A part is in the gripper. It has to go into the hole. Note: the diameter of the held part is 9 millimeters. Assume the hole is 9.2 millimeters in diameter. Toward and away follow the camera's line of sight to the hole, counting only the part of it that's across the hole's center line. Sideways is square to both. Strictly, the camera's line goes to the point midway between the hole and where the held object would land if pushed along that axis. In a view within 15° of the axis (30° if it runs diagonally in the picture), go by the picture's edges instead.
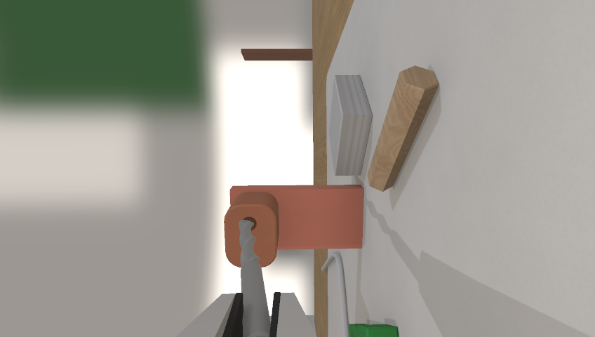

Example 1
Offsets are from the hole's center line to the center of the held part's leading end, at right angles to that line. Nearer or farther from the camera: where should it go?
farther

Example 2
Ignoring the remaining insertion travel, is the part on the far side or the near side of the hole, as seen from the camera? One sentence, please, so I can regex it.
It is on the near side.

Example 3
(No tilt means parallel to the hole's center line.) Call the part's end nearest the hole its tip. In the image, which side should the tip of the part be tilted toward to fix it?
Right

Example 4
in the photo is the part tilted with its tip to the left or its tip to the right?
left

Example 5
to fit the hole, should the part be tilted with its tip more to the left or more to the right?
right

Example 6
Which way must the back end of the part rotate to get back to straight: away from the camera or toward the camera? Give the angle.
Away from the camera, 3.9°

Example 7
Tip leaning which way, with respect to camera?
Away from the camera.

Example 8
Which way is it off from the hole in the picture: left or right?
Left

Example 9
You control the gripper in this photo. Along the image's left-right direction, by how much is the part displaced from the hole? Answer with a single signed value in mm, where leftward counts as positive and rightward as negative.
+2 mm

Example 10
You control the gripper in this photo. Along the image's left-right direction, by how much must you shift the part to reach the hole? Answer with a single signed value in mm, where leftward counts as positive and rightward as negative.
-2 mm
